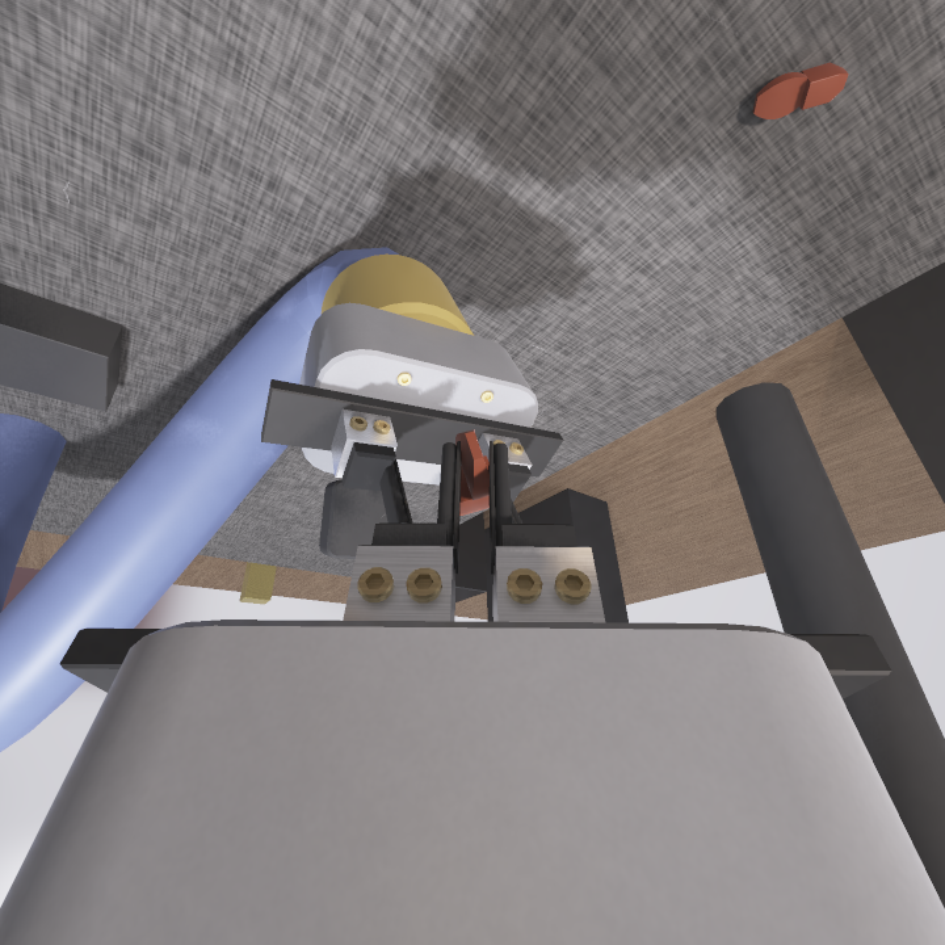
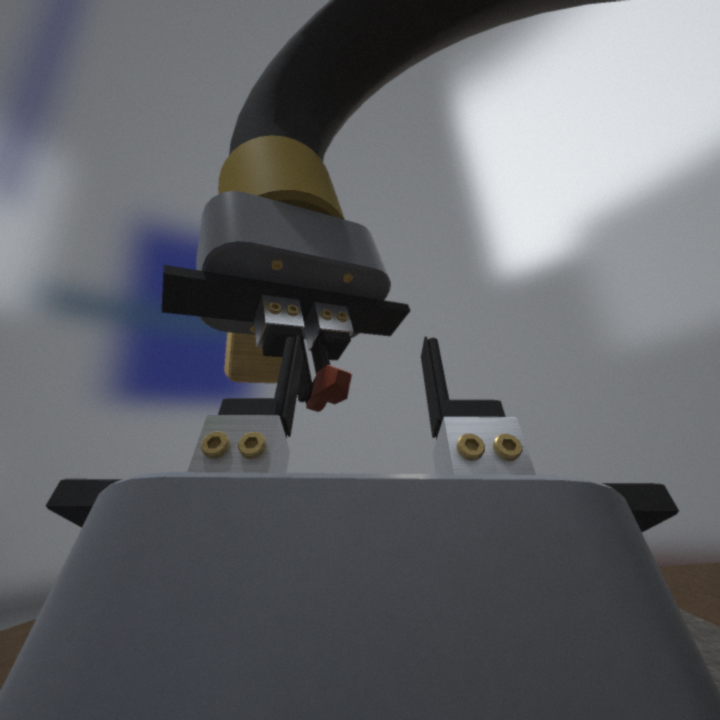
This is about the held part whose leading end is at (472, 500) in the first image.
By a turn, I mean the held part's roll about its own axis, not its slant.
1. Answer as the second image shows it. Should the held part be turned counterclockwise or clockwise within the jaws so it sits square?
counterclockwise
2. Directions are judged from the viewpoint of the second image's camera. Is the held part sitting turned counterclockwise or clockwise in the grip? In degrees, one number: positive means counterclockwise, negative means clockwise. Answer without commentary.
-17
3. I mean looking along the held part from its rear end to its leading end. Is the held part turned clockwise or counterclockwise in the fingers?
counterclockwise
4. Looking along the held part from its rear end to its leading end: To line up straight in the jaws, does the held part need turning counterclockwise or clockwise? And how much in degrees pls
17 degrees clockwise
